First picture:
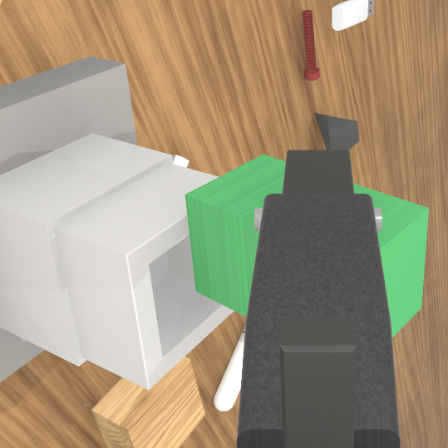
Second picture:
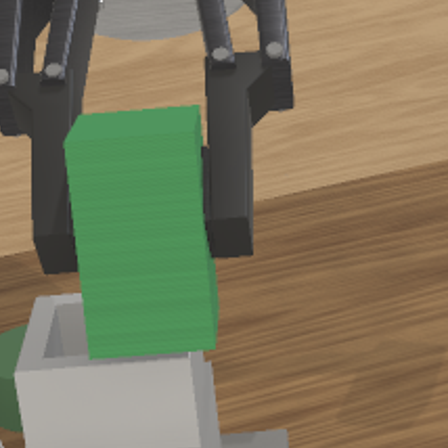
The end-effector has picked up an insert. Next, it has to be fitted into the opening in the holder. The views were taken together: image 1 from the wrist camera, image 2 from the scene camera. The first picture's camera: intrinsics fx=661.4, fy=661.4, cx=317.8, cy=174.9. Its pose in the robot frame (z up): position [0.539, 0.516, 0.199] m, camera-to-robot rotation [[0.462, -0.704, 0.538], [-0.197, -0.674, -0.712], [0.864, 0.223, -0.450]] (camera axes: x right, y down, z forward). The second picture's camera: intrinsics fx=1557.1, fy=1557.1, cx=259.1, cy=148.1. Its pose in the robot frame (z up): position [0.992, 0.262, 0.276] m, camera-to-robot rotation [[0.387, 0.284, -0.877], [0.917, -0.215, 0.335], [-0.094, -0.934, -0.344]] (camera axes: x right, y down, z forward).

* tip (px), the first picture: (230, 221)
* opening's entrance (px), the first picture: (193, 282)
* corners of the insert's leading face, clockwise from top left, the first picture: (184, 194), (263, 154), (267, 243), (195, 291)
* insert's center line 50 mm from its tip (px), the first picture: (366, 277)
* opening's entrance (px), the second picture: (108, 325)
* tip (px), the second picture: (156, 332)
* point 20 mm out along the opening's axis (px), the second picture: (99, 260)
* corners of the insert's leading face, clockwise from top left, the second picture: (102, 317), (219, 307), (215, 349), (89, 359)
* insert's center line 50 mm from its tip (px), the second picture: (137, 154)
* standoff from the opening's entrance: 3.8 mm
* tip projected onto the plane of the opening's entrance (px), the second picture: (158, 345)
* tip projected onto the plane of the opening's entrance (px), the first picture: (220, 218)

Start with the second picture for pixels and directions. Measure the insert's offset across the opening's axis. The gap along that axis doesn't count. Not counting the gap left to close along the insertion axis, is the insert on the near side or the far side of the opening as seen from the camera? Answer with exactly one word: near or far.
near

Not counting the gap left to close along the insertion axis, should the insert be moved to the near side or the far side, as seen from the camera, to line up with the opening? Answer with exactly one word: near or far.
far

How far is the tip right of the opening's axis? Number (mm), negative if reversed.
+12.8

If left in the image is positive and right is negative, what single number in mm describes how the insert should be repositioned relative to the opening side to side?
+12.8 mm

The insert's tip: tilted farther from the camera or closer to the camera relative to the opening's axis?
closer

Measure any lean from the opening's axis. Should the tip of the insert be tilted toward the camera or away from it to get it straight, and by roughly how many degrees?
Away from the camera, 7°

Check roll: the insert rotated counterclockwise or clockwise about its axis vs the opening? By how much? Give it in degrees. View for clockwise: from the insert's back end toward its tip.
0°

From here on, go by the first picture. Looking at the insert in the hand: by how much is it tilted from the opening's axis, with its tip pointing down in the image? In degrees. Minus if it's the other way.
-4

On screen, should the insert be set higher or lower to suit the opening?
lower
